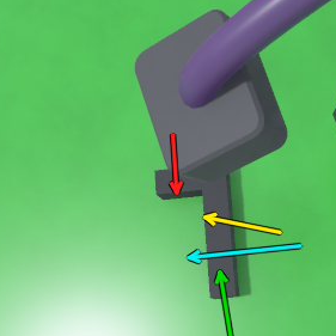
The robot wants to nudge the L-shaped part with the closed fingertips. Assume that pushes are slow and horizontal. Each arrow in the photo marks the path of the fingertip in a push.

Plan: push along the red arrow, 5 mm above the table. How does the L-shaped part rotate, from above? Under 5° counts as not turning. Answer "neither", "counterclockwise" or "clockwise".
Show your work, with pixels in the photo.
The push goes from (172, 135) to (176, 192).
In the photo, it goes mostly down.
The center of mass is at (210, 219).
The push's line passes left of the center of mass.
Pushing down, left of the center of mass, turns it counterclockwise.
Answer: counterclockwise
